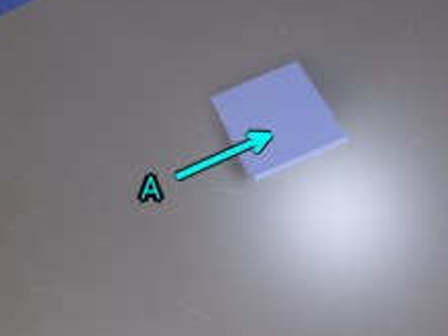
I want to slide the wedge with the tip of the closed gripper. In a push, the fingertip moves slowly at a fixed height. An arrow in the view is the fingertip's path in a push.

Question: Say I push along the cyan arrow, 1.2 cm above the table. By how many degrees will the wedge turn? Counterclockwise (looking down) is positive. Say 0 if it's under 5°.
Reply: 0
